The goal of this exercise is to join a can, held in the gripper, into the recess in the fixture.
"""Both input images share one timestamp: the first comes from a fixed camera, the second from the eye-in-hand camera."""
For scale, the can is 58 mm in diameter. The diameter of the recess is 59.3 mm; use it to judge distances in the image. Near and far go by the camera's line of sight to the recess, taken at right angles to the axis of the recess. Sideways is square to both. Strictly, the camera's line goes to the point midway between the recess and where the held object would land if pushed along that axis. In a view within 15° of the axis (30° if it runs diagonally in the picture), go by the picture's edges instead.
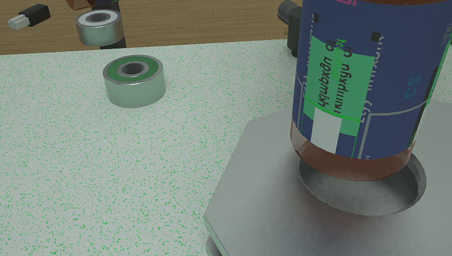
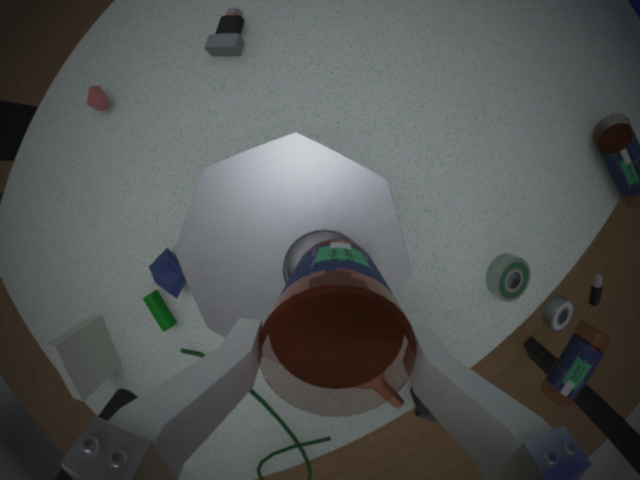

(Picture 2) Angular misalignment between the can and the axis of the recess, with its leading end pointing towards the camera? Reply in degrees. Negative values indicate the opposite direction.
-3
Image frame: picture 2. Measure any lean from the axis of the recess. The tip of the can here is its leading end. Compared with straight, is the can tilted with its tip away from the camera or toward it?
It's tilted with its tip away from the camera.
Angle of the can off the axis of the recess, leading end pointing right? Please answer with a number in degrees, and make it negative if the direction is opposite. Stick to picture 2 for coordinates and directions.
+1
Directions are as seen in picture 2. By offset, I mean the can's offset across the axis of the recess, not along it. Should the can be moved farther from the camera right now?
No
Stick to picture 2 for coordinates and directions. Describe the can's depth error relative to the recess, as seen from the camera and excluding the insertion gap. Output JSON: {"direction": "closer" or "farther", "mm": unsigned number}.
{"direction": "farther", "mm": 2}
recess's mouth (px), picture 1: [359, 167]
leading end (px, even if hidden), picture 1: [348, 140]
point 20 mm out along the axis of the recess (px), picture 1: [366, 135]
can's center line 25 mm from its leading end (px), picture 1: [357, 100]
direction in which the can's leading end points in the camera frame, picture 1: [0.03, 0.76, 0.65]
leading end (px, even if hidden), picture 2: [336, 279]
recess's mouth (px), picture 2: [324, 271]
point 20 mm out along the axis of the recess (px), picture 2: [324, 280]
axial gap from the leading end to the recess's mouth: 0.012 m
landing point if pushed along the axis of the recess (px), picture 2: [335, 274]
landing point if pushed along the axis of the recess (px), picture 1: [345, 158]
